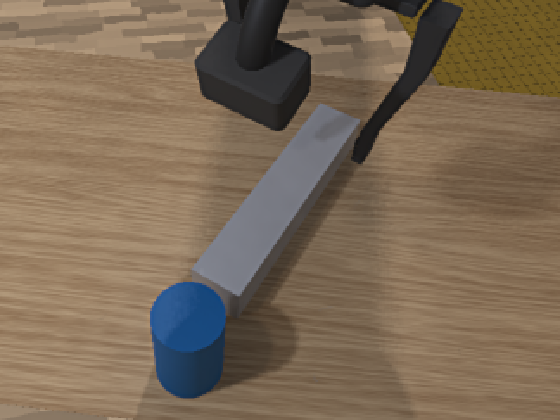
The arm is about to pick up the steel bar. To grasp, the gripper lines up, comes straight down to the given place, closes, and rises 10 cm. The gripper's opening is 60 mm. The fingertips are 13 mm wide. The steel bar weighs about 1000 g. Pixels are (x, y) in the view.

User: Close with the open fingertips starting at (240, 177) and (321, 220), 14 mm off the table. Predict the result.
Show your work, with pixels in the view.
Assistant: Way in: clear.
The fingers overlap it by 11 mm from their tips.
Width at the pads: 31 mm
Once gripped, the pads press on it head-on.
Weight: about 1000 g
Center of mass: (283, 198), 2 mm horizontally from the middle of where it's gripped
The pads can hold that.
Answer: It's held firmly, and lifts cleanly.
